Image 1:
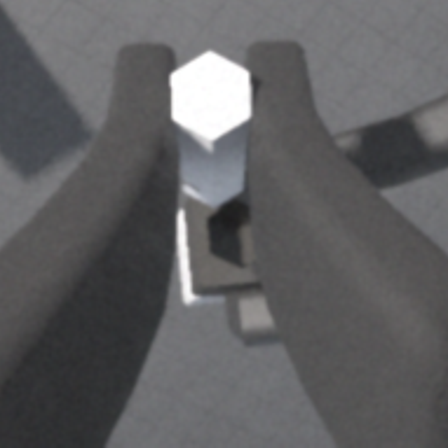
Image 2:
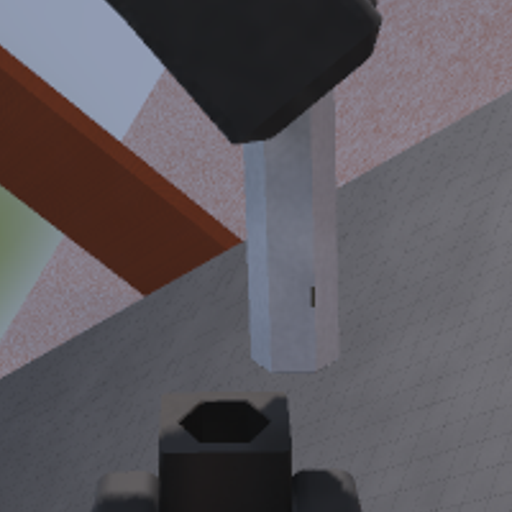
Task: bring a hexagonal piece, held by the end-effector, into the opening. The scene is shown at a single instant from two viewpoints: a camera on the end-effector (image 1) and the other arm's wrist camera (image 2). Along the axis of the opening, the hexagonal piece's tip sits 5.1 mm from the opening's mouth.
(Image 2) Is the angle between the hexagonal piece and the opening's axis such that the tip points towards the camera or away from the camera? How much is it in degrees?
Towards, 7°
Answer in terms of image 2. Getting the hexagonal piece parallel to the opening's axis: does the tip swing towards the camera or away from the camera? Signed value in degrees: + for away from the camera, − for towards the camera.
+7
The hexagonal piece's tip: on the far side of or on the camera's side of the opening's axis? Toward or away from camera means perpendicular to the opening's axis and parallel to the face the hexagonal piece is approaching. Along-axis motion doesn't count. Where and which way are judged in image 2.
Far side
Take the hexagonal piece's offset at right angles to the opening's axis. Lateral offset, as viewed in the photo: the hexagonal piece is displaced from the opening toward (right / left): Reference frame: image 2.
Right
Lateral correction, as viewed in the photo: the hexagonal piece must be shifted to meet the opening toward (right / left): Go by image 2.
Left
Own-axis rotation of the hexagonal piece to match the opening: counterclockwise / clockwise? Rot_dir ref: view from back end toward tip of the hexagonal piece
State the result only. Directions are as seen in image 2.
Counterclockwise
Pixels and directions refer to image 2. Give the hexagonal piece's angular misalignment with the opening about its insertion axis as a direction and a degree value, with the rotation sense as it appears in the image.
clockwise 5 deg
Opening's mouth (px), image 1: (238, 233)
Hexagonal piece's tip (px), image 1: (213, 174)
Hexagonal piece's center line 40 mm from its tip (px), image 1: (211, 113)
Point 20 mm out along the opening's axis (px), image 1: (259, 206)
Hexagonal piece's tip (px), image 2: (295, 360)
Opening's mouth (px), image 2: (224, 420)
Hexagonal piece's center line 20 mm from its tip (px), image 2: (290, 175)
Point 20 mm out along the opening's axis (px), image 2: (222, 245)
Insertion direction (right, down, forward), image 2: [0.02, 0.91, 0.41]
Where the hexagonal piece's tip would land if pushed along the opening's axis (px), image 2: (294, 403)
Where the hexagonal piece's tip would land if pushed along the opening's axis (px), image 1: (208, 181)
